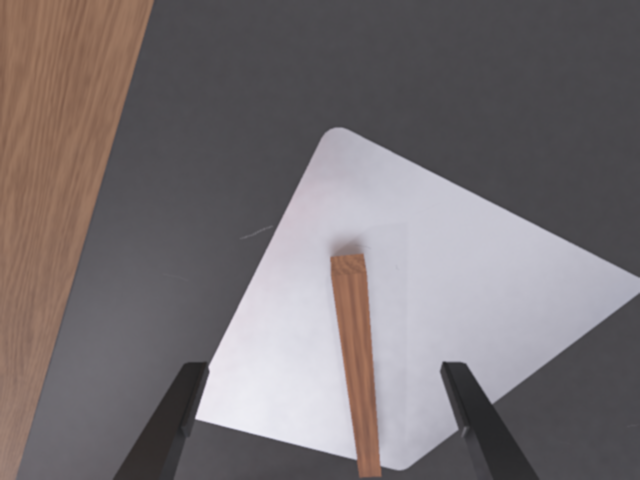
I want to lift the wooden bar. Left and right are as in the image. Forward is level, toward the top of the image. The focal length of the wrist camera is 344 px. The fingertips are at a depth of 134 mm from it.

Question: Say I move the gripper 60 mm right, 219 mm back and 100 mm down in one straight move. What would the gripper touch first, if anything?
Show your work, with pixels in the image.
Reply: Path of the gripper's tip: (324, 366) to (384, 422)
Height above the table: 86 mm to -14 mm
After 214 mm, a finger hits the table at (431, 417).
Answer: The table

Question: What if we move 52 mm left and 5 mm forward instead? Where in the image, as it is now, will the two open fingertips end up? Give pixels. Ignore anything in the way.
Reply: (70, 357) and (305, 356)

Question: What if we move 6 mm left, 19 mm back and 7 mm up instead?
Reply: (197, 412) and (421, 412)

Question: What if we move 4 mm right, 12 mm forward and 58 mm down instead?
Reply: (243, 255) and (419, 255)

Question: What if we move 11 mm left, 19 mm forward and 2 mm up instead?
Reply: (168, 337) and (422, 336)

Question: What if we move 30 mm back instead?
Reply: (221, 409) and (427, 409)

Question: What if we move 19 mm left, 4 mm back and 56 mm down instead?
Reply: (204, 281) and (373, 280)

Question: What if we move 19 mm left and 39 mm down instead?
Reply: (191, 297) and (377, 296)
